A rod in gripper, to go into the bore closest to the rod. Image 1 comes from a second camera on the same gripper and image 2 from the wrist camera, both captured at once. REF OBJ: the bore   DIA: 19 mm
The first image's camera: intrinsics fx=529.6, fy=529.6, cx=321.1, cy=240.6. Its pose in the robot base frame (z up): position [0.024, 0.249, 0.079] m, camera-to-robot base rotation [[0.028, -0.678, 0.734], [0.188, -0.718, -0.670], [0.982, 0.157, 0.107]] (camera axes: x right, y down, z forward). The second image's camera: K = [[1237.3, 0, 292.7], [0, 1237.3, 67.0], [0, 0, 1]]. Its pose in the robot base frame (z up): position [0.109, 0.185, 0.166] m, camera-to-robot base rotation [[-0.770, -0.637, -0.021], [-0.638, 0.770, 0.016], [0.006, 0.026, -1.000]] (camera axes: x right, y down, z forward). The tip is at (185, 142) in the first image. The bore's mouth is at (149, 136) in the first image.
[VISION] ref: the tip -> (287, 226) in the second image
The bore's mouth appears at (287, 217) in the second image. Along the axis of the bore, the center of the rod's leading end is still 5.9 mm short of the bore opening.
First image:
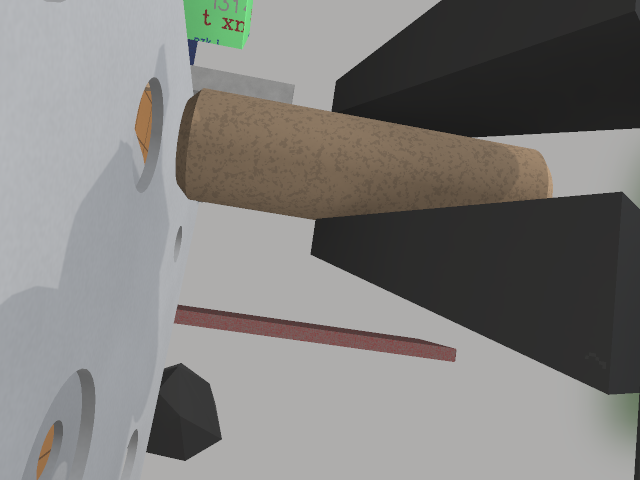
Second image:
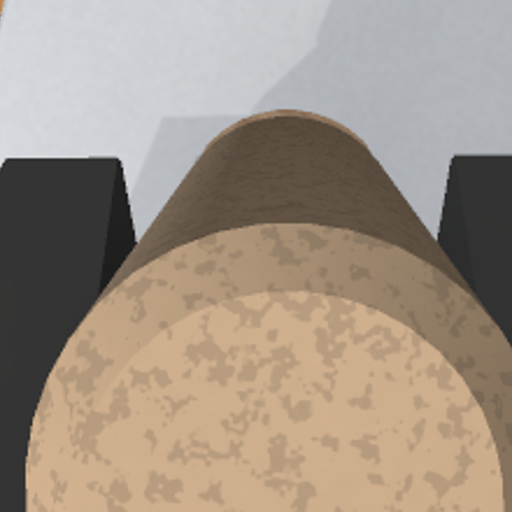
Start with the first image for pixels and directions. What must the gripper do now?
It's lined up and straight, so guide it straight in.
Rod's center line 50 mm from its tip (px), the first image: (470, 192)
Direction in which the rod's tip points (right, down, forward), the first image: [-0.98, -0.16, -0.11]
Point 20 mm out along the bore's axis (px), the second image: (287, 257)
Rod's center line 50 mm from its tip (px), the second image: (287, 405)
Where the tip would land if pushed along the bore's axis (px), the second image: (287, 215)
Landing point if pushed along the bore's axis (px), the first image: (149, 136)
